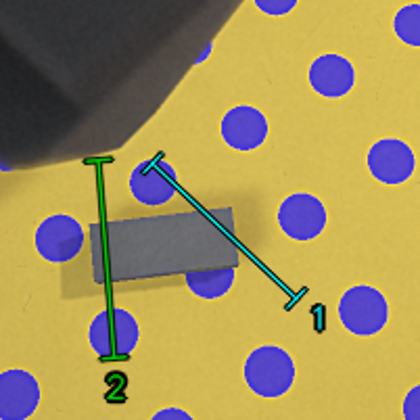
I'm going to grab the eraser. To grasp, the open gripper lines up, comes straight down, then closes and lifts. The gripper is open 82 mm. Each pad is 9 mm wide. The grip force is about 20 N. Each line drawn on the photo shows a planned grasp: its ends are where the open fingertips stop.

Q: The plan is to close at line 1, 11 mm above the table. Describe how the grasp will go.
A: It slips out as the fingers close.
